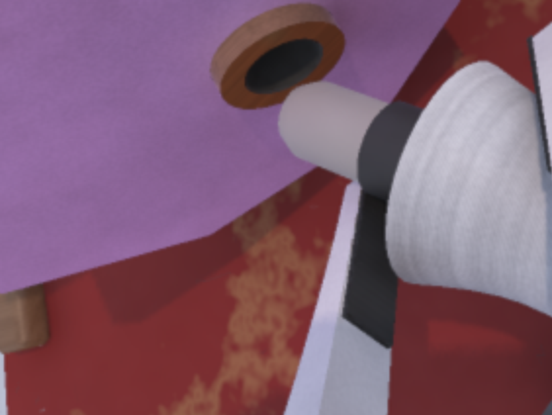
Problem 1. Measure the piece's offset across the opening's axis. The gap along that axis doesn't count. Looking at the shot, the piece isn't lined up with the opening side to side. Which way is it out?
Left

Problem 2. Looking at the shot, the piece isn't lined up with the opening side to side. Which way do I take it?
Right

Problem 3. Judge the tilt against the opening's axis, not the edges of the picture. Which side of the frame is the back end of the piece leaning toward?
Right

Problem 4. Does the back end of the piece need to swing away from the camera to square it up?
Yes
